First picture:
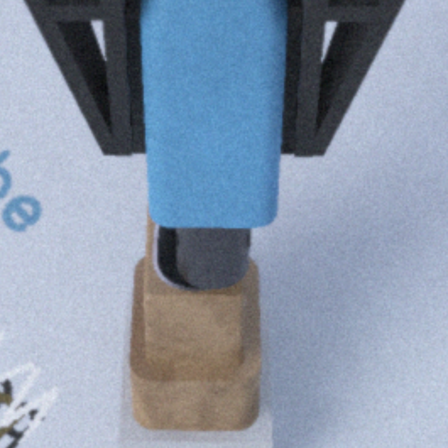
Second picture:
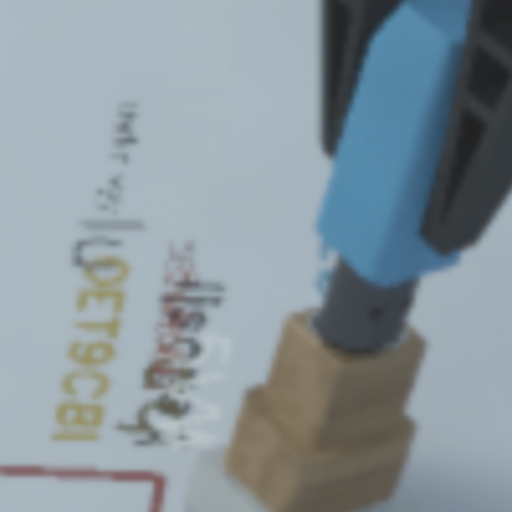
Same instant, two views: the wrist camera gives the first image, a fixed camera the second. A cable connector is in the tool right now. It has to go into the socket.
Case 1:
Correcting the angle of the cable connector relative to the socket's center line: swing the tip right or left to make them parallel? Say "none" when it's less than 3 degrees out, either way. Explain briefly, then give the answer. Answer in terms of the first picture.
Tip at [213, 249]
30 mm back along its center line: [213, 50]
If it were straight, that would be at [213, 50]
The difference has a component of 0.0 px left
At about 10.4 px/mm, that's 0.0 / 10.4 = 0.0 mm
Its back end leans asin(0.0 / 30) = 0° that way
Answer: none

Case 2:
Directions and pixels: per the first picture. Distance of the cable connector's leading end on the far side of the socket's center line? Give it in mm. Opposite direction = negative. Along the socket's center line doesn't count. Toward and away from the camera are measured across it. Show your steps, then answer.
The first picture: tip at [213, 249], socket at [195, 245]
The second picture: tip at [359, 327], socket at [358, 327]
Let g be the gap along the axis, d the offset away from the first picture's camera, and s the offset to the right in the first picture
s ≈ 2.0 mm
In the first picture it looks -0.4 mm out along the axis: 0.63 g + 0.77 d - 0.01 s = -0.4
In the second picture it looks 0.2 mm across the axis (right is positive): 0.62 d + 0.78 s = 0.2
Solving: g = 2.1 mm, d = -2.2 mm
Answer: -2.2
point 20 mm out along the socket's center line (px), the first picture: [194, 121]
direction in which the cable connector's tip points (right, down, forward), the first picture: [0.01, 0.73, 0.68]
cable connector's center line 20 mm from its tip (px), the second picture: [404, 190]
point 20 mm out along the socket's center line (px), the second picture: [402, 191]
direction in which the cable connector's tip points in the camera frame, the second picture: [-0.27, 0.84, 0.48]
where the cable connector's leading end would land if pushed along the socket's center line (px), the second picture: [355, 341]
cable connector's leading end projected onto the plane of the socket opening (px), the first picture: [213, 261]
